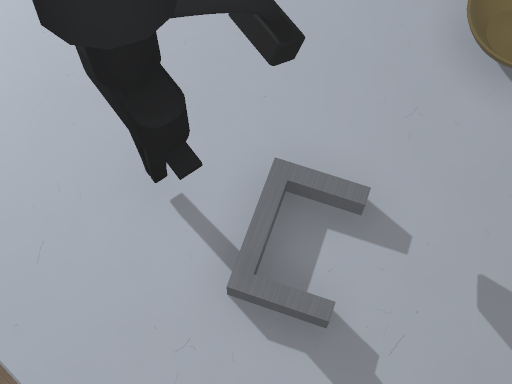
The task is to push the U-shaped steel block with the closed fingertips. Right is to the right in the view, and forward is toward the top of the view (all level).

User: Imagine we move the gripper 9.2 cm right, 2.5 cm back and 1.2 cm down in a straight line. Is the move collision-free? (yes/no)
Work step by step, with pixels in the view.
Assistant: Path of the gripper's tip: [156, 172] to [266, 206]
Height above the table: 1.5 cm to 0.3 cm
After 8.0 cm, a finger hits the U-shaped steel block at [260, 197].
Answer: no
